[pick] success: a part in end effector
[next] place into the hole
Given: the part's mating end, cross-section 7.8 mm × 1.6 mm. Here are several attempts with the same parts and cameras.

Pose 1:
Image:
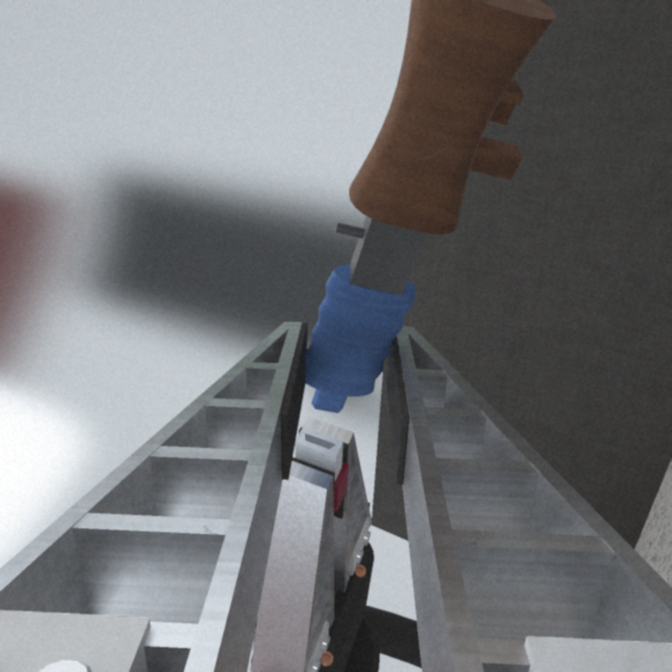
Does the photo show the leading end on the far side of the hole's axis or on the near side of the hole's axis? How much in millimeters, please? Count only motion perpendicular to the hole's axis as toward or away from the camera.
Far side, 4.3 mm
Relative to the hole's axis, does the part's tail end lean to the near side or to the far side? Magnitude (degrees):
Far side, 0.3°
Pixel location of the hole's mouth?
[319, 441]
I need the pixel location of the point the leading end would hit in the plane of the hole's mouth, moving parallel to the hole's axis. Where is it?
[326, 427]
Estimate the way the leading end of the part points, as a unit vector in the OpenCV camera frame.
[-0.24, 0.68, 0.69]

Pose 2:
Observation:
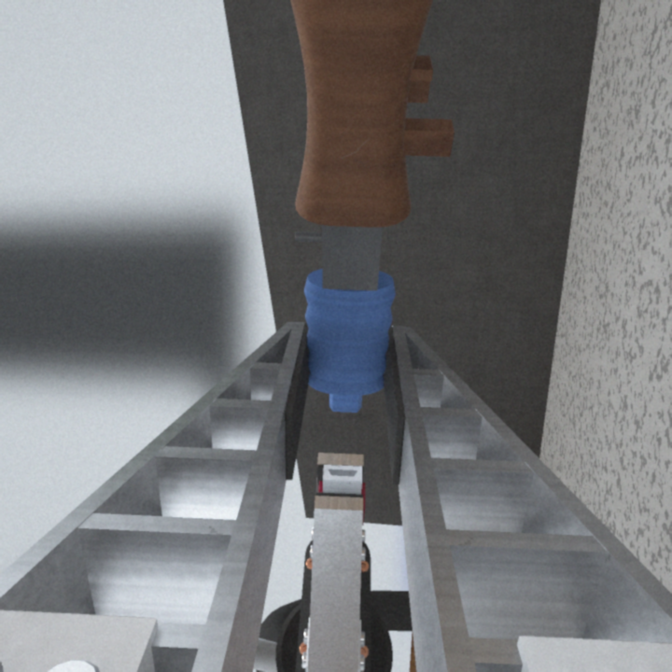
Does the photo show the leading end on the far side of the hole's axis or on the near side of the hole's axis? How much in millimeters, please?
0.0 mm
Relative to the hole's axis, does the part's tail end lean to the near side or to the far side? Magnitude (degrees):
0.0°
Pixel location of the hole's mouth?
[342, 472]
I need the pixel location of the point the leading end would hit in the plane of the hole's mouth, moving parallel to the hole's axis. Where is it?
[342, 472]
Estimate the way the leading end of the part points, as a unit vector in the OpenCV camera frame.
[-0.01, 0.69, 0.73]

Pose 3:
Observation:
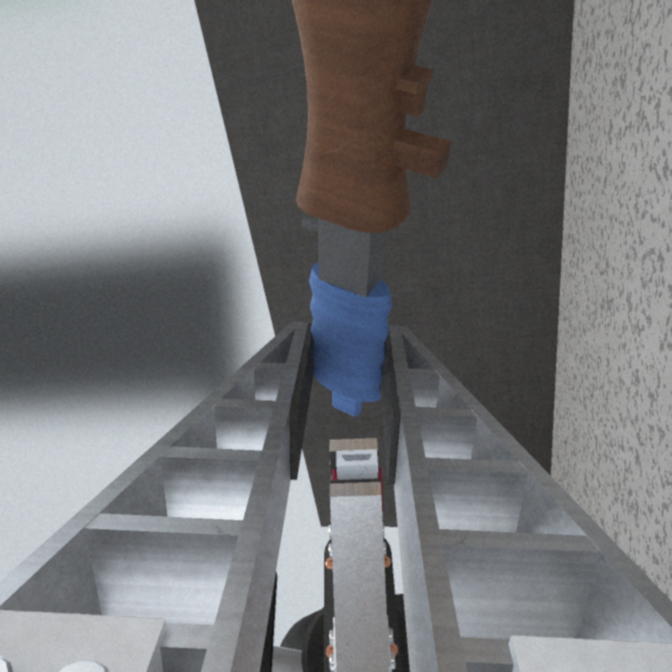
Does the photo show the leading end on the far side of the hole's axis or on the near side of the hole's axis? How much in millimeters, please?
Far side, 0.7 mm
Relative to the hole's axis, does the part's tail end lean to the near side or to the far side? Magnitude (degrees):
Near side, 1.0°
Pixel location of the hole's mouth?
[356, 457]
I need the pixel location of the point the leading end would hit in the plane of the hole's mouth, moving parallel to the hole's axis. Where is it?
[347, 455]
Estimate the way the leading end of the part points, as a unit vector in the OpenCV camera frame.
[-0.01, 0.69, 0.73]

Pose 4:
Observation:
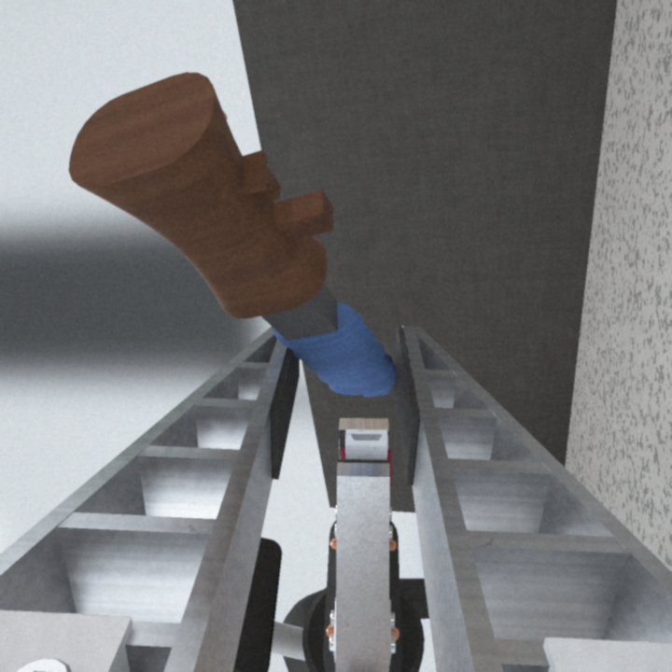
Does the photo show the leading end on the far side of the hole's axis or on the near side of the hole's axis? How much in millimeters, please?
Far side, 4.7 mm
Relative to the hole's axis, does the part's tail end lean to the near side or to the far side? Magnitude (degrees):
Near side, 18.3°
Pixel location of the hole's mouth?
[366, 437]
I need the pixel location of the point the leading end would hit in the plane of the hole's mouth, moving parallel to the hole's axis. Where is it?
[376, 422]
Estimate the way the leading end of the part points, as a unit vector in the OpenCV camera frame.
[0.36, 0.40, 0.84]

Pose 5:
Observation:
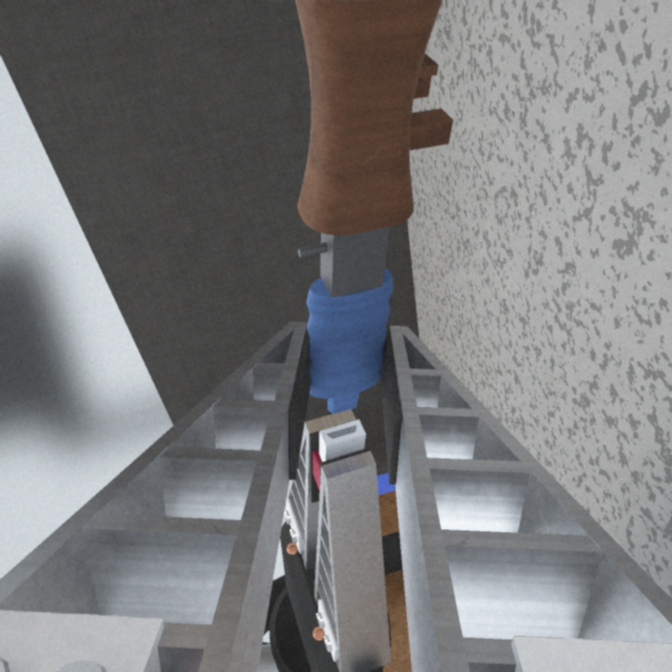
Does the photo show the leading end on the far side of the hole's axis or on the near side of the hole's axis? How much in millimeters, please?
Near side, 0.1 mm
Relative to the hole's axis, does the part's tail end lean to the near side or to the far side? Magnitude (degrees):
Far side, 0.4°
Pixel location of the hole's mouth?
[342, 432]
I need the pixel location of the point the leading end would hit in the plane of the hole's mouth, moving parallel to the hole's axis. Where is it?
[342, 432]
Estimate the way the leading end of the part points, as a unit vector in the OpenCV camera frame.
[-0.03, 0.67, 0.74]

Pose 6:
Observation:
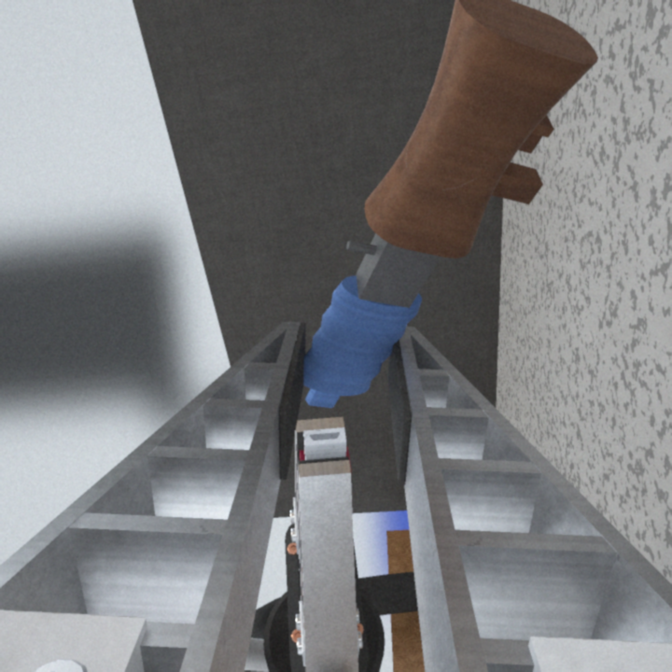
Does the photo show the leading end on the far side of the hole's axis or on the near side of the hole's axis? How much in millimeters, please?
Near side, 0.9 mm
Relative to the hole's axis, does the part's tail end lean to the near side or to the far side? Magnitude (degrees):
Near side, 4.8°
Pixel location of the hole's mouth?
[324, 436]
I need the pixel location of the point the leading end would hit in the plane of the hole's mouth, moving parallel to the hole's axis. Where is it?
[321, 439]
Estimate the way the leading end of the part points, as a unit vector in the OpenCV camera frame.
[-0.31, 0.60, 0.74]
